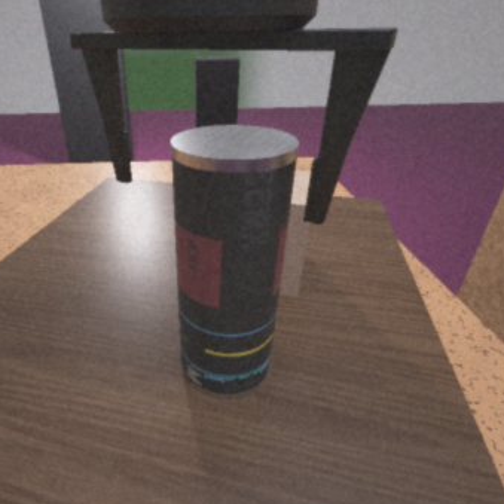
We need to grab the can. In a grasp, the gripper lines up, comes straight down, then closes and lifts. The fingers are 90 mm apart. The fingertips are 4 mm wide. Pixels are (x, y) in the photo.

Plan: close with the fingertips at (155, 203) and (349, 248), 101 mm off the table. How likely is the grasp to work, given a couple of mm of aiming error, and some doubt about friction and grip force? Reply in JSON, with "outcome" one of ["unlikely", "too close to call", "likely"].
{"outcome": "too close to call"}
